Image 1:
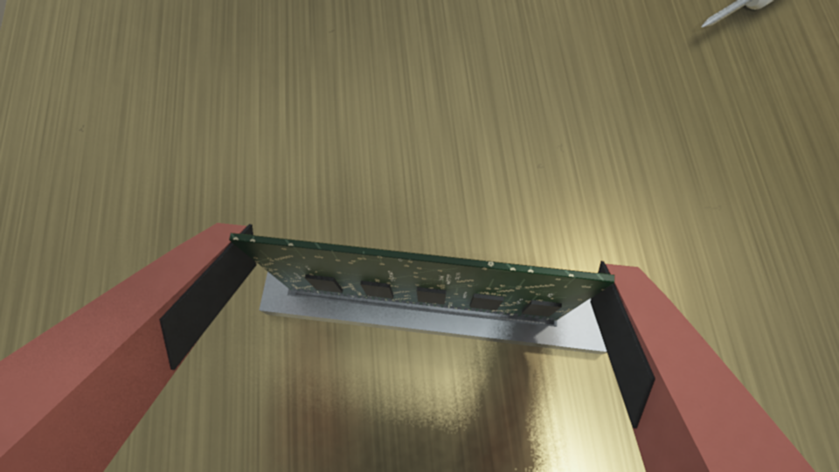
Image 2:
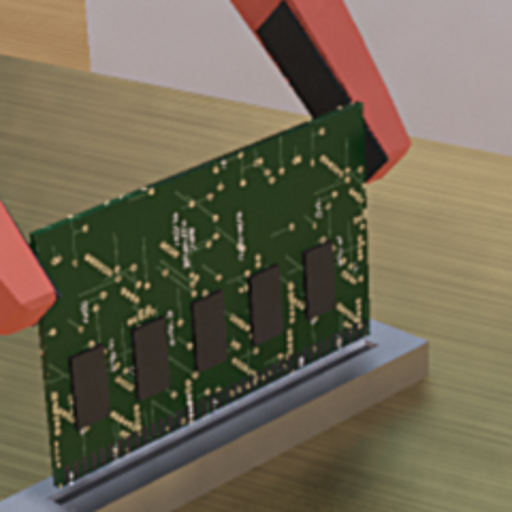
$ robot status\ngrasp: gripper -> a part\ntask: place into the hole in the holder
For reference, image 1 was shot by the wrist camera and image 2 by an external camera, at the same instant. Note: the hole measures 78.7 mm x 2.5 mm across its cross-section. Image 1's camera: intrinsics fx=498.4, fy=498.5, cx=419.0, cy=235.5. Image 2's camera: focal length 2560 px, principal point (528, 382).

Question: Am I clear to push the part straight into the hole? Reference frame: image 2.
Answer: Yes. It's lined up and straight, so slide it straight in.
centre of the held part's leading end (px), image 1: (421, 302)
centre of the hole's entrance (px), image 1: (420, 304)
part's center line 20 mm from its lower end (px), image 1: (420, 287)
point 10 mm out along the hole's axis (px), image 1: (420, 297)
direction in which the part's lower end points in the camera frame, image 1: [0.02, 0.32, 0.95]
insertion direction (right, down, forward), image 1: [0.02, 0.32, 0.95]
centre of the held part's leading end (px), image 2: (221, 406)
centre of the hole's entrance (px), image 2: (222, 417)
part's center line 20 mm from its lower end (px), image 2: (214, 307)
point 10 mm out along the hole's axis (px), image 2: (219, 368)
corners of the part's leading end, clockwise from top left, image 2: (61, 482), (358, 335), (364, 338), (67, 485)
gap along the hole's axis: 2.5 mm
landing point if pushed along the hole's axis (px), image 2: (221, 418)
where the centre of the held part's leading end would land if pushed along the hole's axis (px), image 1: (421, 304)

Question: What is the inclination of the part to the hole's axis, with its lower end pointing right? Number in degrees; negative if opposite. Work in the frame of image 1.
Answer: 0
